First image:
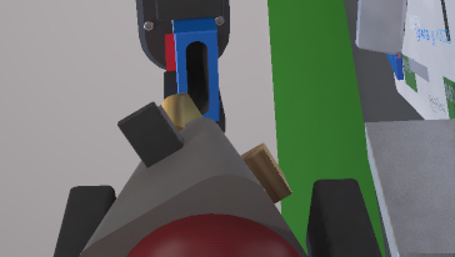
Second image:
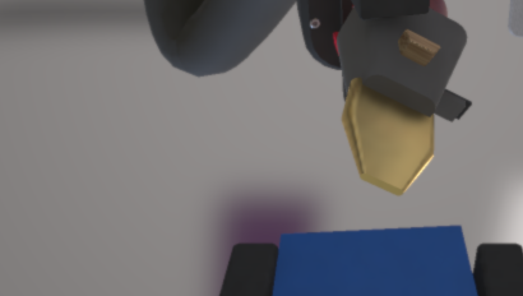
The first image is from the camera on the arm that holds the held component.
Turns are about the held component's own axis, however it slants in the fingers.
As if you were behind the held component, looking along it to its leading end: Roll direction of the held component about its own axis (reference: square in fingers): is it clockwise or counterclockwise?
Counterclockwise
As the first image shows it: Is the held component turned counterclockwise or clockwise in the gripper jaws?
Counterclockwise
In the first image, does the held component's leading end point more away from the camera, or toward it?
Away
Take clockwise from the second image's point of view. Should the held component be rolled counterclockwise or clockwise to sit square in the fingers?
Counterclockwise
